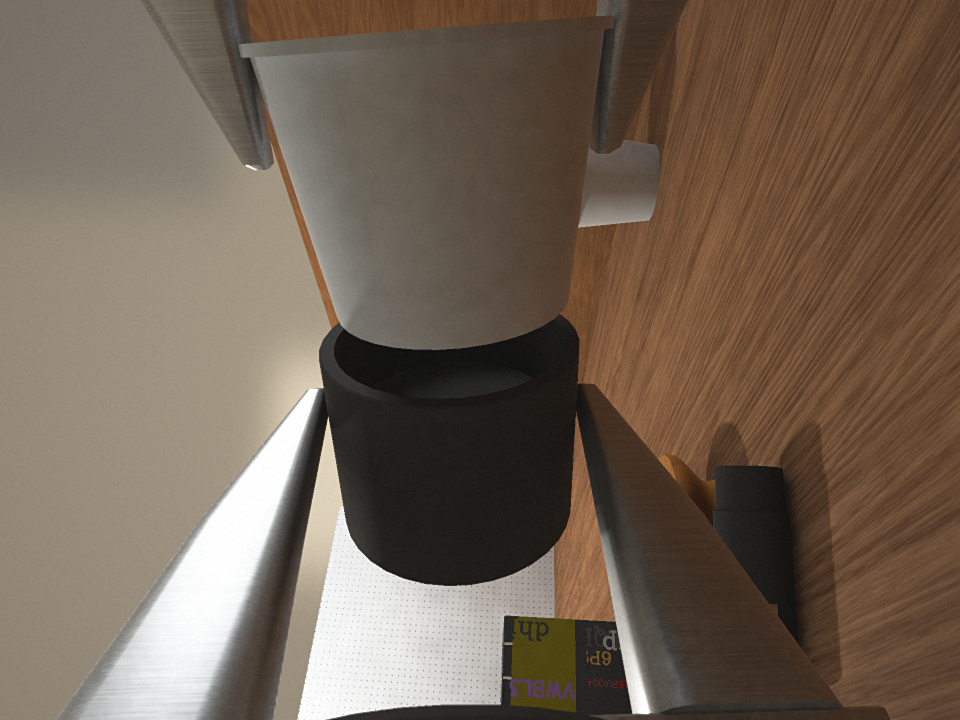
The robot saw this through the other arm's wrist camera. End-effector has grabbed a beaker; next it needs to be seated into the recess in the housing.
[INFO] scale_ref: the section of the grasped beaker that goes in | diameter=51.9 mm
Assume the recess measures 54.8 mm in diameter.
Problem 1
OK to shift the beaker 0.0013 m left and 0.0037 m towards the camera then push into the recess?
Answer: No. That move goes the wrong way. Swing the beaker's rear end 2° right, pivoting on its leading end. Shift the beaker 0.0013 m left and 0.0037 m away from the camera. Then guide it straight in.
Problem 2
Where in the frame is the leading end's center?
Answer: (453, 298)
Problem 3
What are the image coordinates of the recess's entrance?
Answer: (449, 337)
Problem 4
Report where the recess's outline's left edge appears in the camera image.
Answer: (334, 343)
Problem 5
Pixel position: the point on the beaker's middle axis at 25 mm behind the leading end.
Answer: (442, 186)
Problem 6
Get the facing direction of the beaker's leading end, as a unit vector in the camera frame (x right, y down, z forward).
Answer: [0.07, 0.89, 0.46]
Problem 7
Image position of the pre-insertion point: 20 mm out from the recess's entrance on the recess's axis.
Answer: (445, 258)
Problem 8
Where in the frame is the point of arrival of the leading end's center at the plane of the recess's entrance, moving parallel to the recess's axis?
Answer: (455, 344)
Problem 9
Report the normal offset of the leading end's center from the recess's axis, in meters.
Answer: 0.0039
